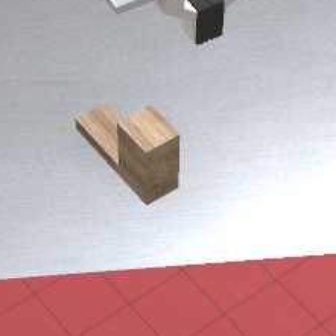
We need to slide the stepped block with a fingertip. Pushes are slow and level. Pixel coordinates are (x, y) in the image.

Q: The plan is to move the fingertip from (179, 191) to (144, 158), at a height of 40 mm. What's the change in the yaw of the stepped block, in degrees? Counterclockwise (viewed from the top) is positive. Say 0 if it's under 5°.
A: -9
